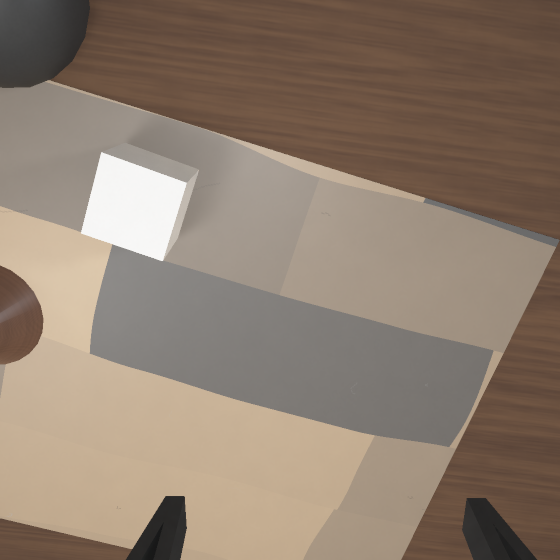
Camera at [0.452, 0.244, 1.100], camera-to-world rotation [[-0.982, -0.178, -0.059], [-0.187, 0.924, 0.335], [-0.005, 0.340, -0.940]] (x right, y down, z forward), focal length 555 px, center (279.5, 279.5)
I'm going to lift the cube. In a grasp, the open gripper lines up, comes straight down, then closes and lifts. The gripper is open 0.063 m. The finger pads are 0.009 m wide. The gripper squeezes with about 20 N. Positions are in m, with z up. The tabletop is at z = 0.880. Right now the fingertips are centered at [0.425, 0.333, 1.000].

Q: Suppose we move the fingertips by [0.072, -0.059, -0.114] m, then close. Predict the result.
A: It slips out as the fingers close.

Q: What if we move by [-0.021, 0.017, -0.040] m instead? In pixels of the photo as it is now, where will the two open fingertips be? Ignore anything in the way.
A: [268, 470] and [474, 472]

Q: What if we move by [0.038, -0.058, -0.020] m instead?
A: [65, 214] and [350, 216]
